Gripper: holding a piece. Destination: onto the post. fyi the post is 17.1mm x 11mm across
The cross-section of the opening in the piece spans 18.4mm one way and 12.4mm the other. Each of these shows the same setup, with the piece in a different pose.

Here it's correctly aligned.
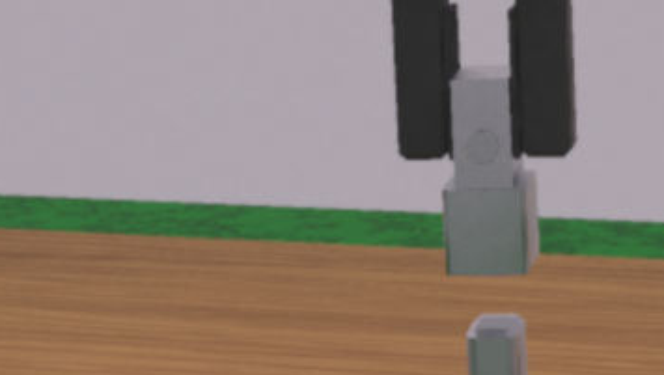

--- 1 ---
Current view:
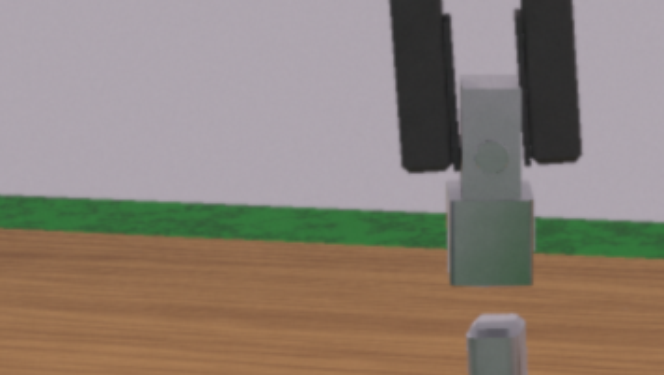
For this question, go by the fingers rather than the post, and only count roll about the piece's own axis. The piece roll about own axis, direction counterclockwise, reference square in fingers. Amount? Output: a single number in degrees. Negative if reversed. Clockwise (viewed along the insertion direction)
+2
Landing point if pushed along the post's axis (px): [491, 326]

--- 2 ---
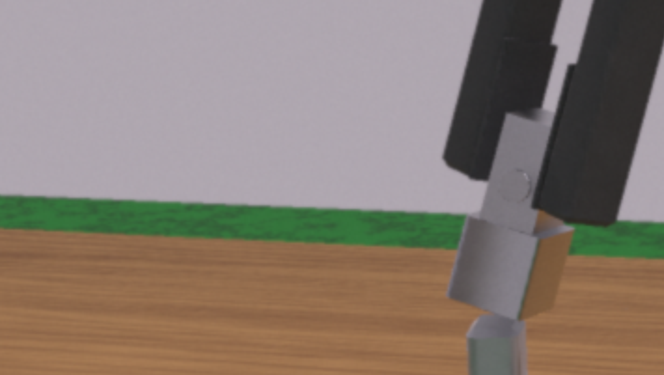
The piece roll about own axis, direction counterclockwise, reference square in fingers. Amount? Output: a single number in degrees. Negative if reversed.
+31
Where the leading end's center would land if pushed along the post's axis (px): [500, 319]

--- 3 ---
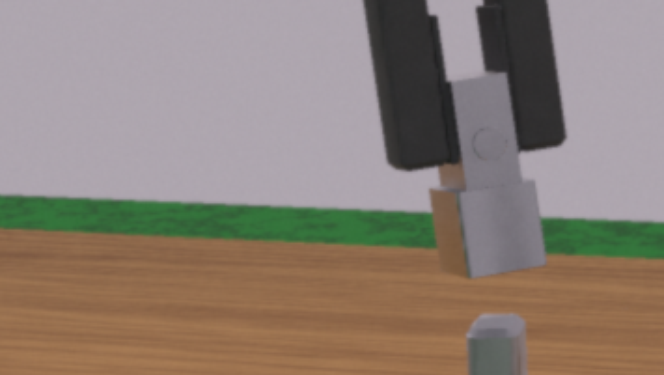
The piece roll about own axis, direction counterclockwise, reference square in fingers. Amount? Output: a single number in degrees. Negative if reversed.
0
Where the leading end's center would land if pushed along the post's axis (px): [495, 321]
